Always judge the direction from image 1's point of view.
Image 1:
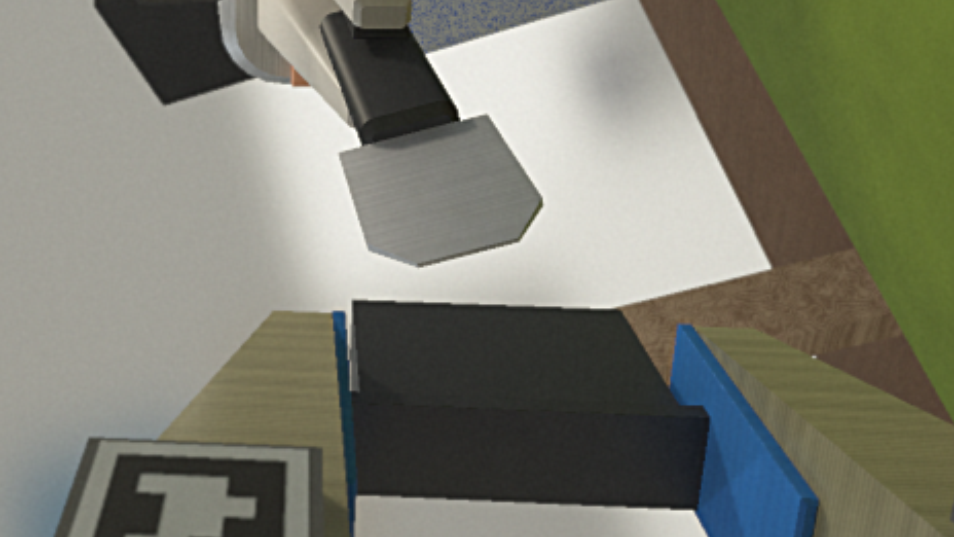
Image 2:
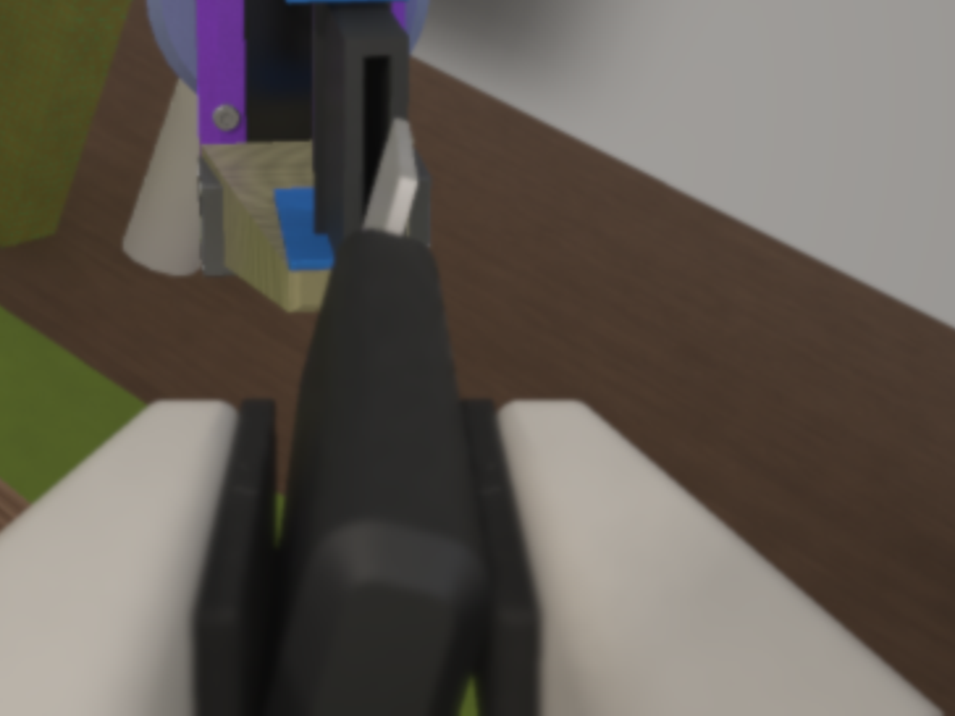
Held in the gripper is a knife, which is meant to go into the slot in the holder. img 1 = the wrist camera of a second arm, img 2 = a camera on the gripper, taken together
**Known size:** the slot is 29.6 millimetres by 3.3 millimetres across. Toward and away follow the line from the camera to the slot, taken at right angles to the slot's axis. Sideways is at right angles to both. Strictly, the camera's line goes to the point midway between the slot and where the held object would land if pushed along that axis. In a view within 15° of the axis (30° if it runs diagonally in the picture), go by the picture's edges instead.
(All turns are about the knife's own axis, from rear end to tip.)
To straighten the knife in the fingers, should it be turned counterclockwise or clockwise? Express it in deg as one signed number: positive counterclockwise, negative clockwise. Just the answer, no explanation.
-15
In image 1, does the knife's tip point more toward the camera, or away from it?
Toward
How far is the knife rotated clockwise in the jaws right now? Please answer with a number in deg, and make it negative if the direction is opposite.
-15
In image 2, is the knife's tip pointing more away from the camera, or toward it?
Away
